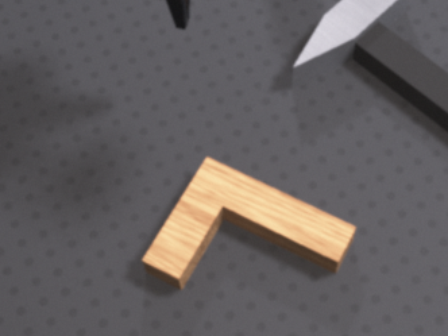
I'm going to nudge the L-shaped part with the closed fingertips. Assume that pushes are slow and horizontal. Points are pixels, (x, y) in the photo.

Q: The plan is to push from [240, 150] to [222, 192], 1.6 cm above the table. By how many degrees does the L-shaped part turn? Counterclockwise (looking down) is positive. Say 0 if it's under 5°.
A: 15
